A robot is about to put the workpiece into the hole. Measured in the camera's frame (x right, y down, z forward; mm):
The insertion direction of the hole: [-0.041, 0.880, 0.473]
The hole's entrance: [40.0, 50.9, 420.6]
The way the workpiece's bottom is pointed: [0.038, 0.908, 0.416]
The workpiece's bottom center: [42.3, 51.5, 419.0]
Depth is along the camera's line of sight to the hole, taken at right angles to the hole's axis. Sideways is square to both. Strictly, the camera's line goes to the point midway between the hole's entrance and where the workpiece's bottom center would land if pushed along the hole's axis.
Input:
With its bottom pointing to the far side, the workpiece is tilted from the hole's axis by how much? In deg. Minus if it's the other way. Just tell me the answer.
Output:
-3

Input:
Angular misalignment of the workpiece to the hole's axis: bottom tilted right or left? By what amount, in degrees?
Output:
5° right

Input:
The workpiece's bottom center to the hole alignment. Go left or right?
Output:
Left

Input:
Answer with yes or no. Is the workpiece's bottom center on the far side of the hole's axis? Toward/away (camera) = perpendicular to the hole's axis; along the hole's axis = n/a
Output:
No
